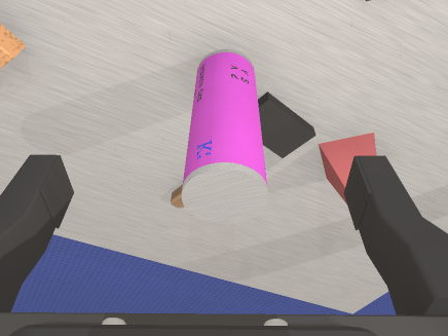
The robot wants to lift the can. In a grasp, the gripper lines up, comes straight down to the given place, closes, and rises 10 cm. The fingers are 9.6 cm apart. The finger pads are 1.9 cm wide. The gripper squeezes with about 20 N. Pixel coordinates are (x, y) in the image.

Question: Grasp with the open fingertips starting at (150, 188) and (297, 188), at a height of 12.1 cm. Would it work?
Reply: Yes
